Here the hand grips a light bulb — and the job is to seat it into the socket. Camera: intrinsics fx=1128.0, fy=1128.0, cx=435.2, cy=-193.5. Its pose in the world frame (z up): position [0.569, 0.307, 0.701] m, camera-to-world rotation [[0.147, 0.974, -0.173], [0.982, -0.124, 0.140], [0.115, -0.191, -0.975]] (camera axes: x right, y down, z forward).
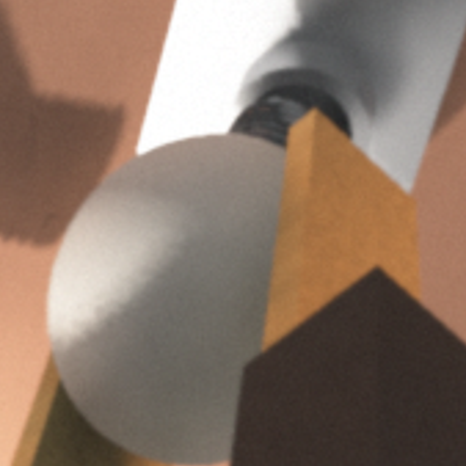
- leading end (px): [278, 145]
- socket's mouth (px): [298, 133]
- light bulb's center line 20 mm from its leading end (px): [238, 227]
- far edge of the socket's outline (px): [285, 179]
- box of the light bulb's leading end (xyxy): [228, 97, 328, 193]
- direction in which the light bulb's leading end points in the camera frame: [0.09, -0.17, 0.98]
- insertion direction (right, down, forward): [0.02, -0.25, 0.97]
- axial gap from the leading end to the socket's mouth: 2.7 mm
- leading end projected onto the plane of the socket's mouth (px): [281, 134]
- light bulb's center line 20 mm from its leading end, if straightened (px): [251, 240]
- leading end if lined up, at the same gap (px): [295, 144]
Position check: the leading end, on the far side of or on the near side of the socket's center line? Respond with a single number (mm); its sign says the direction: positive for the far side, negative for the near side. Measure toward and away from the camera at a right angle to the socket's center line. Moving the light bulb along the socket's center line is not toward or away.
0.8
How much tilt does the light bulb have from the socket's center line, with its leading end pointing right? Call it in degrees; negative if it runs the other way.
5
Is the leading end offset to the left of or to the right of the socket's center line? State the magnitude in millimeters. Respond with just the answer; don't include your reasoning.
left, 2.1 mm
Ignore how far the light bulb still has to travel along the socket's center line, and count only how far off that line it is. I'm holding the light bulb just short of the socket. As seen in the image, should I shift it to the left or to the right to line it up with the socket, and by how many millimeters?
To the right, 2.1 mm
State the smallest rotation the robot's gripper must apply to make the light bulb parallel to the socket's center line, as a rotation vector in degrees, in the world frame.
[-3, 5, 2]
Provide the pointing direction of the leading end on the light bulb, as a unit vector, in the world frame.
[-0.32, 0.24, -0.92]
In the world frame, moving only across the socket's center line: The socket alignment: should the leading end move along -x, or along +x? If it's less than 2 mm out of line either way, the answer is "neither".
neither
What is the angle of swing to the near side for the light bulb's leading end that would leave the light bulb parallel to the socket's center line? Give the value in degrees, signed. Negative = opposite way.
3
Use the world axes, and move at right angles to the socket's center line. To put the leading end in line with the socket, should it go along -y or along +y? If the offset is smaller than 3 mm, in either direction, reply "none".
none
